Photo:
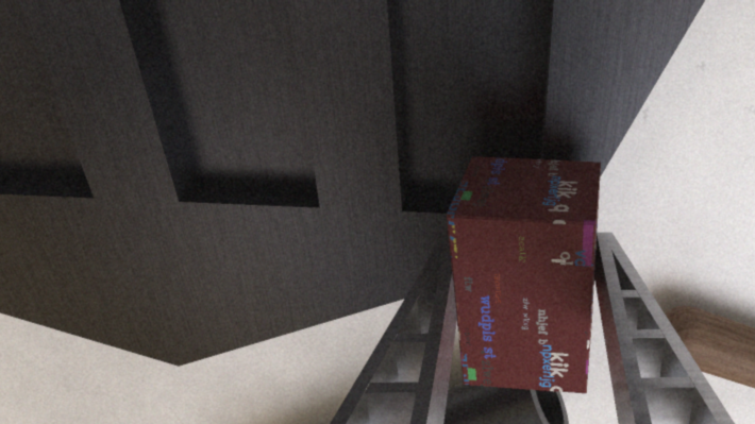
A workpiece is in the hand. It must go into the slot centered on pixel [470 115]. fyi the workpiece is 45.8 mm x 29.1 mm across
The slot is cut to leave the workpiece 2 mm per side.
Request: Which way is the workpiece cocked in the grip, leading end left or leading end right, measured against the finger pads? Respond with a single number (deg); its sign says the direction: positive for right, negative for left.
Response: 8
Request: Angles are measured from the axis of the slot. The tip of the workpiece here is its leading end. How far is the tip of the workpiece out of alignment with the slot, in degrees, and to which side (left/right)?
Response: 7 degrees, right
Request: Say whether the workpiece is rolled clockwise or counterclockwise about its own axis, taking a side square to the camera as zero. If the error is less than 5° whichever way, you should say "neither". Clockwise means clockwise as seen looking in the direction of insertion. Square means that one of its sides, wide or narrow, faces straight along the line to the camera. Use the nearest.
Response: Counterclockwise
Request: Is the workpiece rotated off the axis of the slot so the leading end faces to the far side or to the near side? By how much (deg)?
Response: 1° to the near side
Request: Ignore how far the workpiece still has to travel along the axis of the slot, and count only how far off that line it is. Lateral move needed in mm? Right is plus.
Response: -16.8 mm
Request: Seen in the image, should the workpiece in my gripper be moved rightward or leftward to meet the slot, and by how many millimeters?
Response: Leftward, 16.8 mm
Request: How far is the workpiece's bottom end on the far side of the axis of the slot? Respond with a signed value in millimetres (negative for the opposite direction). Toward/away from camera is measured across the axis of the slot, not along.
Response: 30.6
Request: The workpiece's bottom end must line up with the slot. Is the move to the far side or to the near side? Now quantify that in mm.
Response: 30.6 mm to the near side
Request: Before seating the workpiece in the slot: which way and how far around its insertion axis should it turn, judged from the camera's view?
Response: clockwise 4°
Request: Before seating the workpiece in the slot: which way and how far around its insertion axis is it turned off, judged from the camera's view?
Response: counterclockwise 4°
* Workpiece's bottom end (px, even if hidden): (536, 244)
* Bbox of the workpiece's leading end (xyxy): [474, 157, 599, 319]
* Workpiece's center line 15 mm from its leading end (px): (529, 279)
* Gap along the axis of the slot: 3.3 mm
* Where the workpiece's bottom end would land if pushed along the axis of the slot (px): (536, 237)
